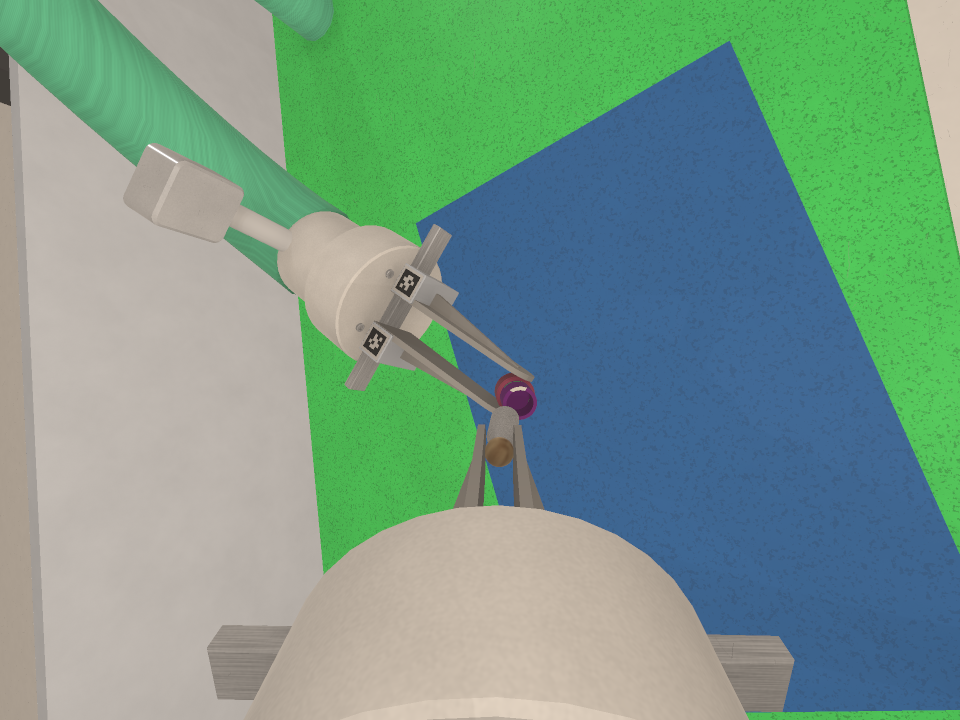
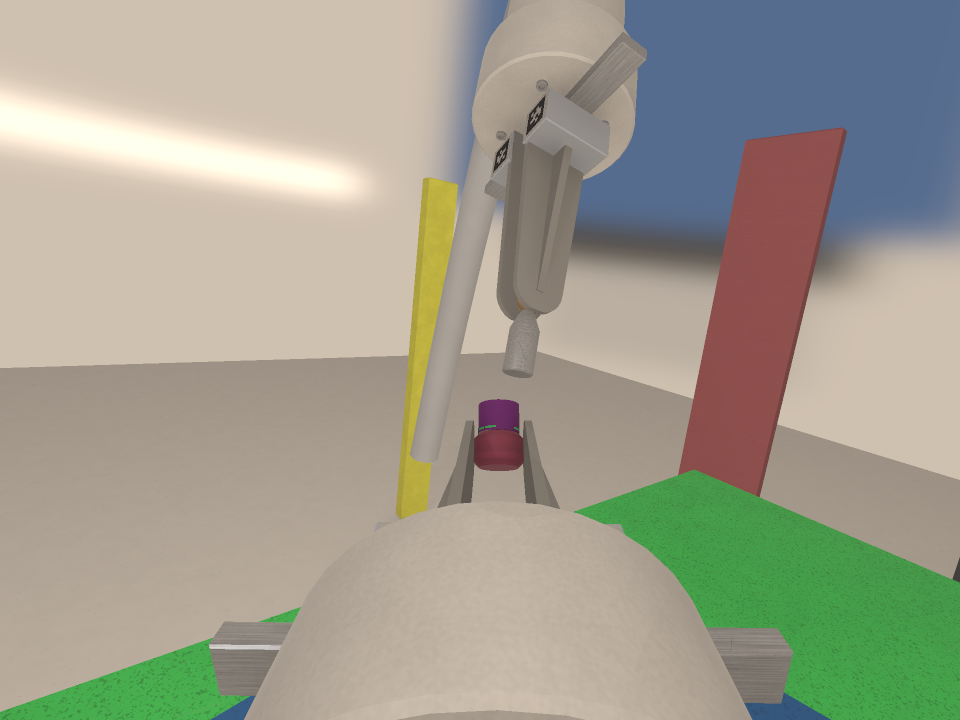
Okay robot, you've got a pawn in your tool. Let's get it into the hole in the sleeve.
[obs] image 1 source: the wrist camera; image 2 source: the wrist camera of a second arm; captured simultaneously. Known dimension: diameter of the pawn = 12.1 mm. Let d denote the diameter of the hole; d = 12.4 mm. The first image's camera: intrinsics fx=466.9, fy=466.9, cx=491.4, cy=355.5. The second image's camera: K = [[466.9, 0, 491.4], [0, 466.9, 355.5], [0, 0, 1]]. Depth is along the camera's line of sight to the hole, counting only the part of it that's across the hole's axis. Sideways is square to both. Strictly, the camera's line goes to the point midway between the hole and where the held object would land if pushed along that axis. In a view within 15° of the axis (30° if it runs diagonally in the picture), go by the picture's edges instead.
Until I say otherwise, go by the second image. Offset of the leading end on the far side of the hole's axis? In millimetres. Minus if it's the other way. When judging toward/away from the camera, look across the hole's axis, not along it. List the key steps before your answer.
The second image: leading end at (517, 374), hole at (498, 405)
The first image: leading end at (505, 418), hole at (520, 403)
Let g be the gap along the axis, d the offset away from the second image's camera, and s the offset to the right in the second image
s ≈ 7.2 mm
In the second image it looks 12.1 mm out along the axis: 0.96 g - 0.29 d + 0.01 s = 12.1
In the first image it looks 2.8 mm out along the axis: 0.32 g + 0.82 d + 0.48 s = 2.8
Solving: g = 11.0 mm, d = -5.1 mm
Answer: -5.1
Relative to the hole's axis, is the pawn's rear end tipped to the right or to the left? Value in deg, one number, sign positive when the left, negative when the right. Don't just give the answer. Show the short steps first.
Leading end at (517, 374)
20 mm back along its center line: (525, 326)
If it were straight, that would be at (516, 327)
The difference has a component of 8.6 px to the right
At about 2.49 px/mm, that's 8.6 / 2.49 = 3.5 mm
Its rear end leans asin(3.5 / 20) = 10° that way, so its leading end points to the left
Answer: -10
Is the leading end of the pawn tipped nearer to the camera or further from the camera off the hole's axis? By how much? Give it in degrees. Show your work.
Leading end at (517, 374)
20 mm back along its center line: (525, 326)
If it were straight, that would be at (516, 327)
The difference has a component of 2.6 px nearer to the camera
At about 1.12 px/mm, that's 2.6 / 1.12 = 2.3 mm
Its rear end leans asin(2.3 / 20) = 7° that way, so its leading end points further from the camera
Answer: Further, 7 degrees
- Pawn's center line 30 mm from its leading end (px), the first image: (499, 451)
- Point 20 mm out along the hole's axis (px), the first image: (527, 417)
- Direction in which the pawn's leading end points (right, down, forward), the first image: [0.10, -0.27, 0.96]
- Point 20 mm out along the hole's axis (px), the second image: (499, 358)
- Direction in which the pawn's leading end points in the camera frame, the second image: [-0.18, 0.95, -0.27]
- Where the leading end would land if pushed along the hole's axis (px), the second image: (517, 401)
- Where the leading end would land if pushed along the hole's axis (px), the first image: (502, 411)
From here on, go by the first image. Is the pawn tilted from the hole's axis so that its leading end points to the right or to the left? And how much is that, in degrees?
Right, 12 degrees
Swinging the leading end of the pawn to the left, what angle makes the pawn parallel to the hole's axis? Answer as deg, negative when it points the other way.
+12
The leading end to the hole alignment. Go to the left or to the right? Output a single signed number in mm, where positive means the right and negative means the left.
+8.9
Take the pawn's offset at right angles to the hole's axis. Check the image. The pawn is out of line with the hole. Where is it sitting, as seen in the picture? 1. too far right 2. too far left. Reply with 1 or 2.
2
